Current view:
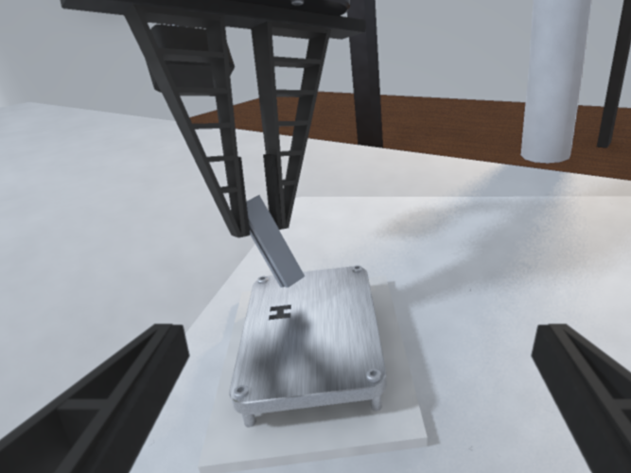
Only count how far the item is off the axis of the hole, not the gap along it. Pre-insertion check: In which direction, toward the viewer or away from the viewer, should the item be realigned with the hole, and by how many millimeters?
Toward the viewer, 5.8 mm
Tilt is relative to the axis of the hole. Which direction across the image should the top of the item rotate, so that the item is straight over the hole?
Right
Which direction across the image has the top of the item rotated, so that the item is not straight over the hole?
Left
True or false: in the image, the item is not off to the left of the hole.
True
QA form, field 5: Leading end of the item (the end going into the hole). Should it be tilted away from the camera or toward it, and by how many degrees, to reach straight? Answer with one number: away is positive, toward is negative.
20.3°
